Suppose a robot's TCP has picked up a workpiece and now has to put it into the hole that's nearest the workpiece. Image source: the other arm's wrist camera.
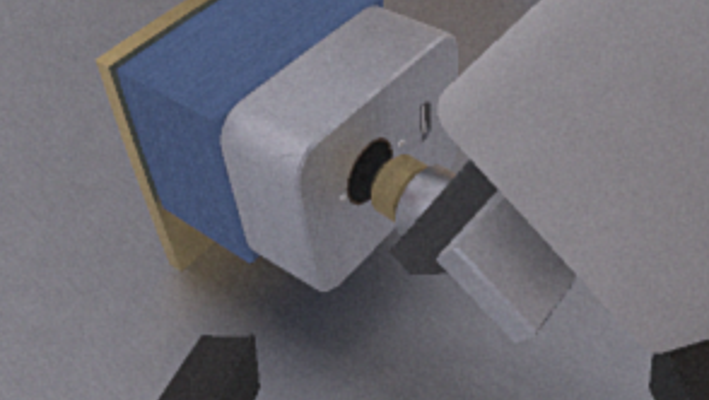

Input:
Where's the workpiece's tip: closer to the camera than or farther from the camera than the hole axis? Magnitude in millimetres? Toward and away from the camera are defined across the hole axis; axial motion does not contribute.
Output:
farther, 4.6 mm
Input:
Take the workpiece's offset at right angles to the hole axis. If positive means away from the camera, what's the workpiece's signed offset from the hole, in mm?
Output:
+4.6 mm
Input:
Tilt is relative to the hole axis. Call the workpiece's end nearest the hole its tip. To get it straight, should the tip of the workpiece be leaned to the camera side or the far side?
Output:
Lean it 5.5° to the camera side.
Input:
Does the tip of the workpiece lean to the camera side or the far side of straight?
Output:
It leans to the far side, by 5.5°.
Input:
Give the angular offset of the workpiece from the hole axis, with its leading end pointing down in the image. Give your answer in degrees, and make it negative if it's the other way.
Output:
-3.6
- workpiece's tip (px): (387,179)
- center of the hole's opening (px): (370,171)
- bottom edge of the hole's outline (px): (355,201)
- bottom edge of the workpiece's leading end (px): (376,199)
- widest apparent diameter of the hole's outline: 67 px
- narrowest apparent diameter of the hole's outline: 33 px
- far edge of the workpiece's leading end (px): (398,185)
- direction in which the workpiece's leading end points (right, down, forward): [-0.76, -0.44, 0.47]
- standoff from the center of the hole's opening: 3.7 mm
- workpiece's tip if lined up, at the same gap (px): (380,176)
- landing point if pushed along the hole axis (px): (377,174)
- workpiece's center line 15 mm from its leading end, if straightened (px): (429,200)
